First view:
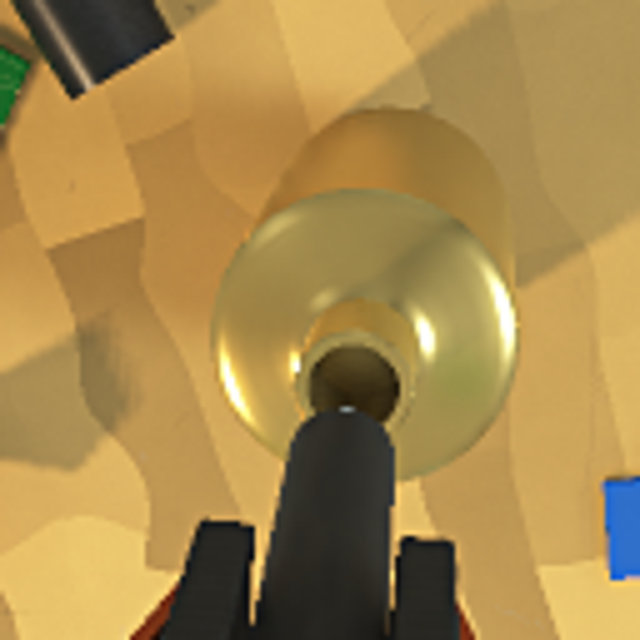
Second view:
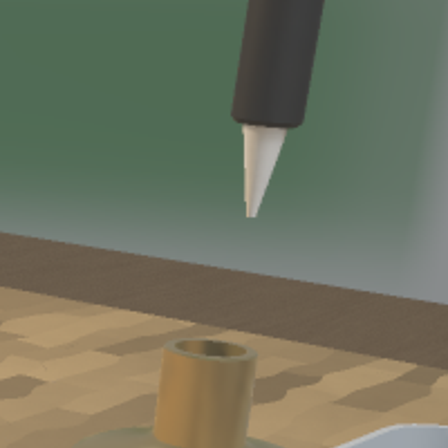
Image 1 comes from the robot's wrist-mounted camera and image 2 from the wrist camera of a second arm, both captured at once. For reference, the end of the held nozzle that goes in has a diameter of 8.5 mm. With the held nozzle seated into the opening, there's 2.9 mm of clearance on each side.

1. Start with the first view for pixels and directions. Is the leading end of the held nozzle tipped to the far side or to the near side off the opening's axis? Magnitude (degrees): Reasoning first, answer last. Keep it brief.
Leading end at (347, 411)
50 mm back along its center line: (329, 560)
If it were straight, that would be at (312, 561)
The difference has a component of 5.2 px to the near side
At about 8.25 px/mm, that's 5.2 / 8.25 = 0.6 mm
Its tail end leans asin(0.6 / 50) = 1° that way, so its leading end points to the far side
Final answer: Far side, 1 degree

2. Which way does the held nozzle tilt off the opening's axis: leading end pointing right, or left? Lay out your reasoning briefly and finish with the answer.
Leading end at (347, 411)
50 mm back along its center line: (329, 560)
If it were straight, that would be at (312, 561)
The difference has a component of 16.0 px right
At about 9.18 px/mm, that's 16.0 / 9.18 = 1.7 mm
Its tail end leans asin(1.7 / 50) = 2° that way, so its leading end points left
Final answer: Left

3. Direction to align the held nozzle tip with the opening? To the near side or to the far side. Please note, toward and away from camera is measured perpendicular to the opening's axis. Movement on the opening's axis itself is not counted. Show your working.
The first view: leading end at (347, 411), opening at (353, 389)
The second view: leading end at (250, 216), opening at (210, 348)
Let g be the gap along the axis, d the offset away from the first view's camera, and s the offset to the right in the first view
s ≈ -0.1 mm
In the first view it looks 3.1 mm out along the axis: 0.32 g + 0.95 d = 3.1
In the second view it looks 25.9 mm out along the axis: 0.98 g - 0.12 d - 0.17 s = 25.9
Solving: g = 25.7 mm, d = -5.4 mm
Final answer: Far side
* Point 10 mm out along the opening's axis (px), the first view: (348, 410)
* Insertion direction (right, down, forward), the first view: [0.06, -0.45, 0.89]
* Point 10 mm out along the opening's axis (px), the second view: (217, 298)
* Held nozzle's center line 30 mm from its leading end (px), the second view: (277, 55)
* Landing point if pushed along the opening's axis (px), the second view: (233, 347)
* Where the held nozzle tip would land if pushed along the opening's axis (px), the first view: (360, 356)

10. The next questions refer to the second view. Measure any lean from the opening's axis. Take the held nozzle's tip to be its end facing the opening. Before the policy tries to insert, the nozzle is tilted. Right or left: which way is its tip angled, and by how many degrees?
Left, 2 degrees

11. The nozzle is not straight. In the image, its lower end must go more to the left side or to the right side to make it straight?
right
